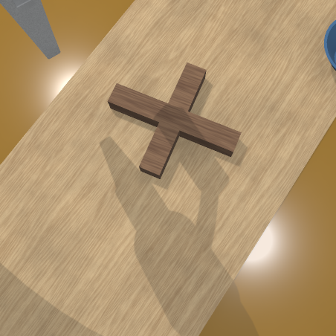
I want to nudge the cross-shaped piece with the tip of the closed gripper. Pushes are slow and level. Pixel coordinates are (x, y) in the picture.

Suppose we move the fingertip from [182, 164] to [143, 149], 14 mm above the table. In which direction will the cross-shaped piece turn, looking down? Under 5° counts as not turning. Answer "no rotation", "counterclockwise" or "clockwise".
clockwise
